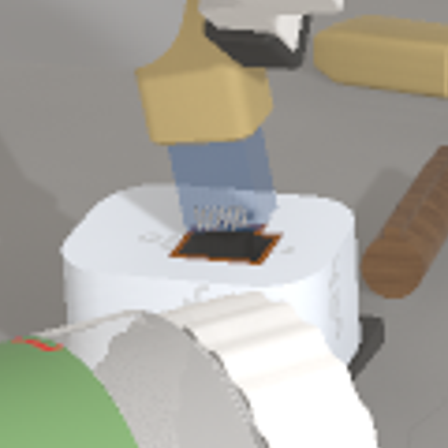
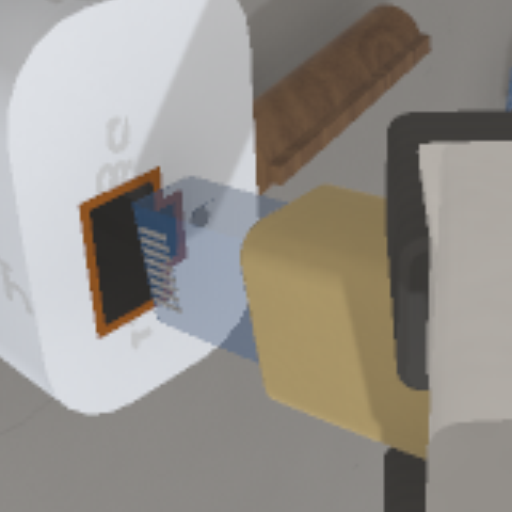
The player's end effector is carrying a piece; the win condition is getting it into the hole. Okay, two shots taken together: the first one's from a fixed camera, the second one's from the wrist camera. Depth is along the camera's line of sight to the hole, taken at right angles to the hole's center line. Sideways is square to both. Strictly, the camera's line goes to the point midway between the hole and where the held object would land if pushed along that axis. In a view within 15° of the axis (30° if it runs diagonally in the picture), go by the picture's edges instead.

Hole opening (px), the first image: (226, 245)
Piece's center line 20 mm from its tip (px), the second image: (347, 308)
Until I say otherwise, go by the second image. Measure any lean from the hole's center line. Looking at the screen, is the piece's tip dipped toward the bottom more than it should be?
Yes
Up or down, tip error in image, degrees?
Down 5°
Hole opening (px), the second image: (128, 253)
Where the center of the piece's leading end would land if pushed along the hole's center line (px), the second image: (154, 238)
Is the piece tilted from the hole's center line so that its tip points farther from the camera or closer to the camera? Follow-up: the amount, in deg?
Farther, 6°
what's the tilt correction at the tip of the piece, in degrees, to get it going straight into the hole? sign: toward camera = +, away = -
+6°
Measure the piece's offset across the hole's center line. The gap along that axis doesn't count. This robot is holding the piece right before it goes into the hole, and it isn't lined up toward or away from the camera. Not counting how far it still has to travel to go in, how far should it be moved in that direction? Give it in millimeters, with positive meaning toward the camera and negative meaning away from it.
+2.1 mm
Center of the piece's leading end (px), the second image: (171, 247)
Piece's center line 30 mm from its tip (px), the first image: (192, 29)
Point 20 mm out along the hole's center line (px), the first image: (218, 118)
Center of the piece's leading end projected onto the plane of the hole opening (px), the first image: (233, 235)
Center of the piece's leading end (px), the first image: (232, 221)
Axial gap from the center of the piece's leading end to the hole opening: 2.2 mm
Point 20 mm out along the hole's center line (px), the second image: (302, 346)
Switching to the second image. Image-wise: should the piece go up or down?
Down
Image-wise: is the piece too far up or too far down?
Too far up
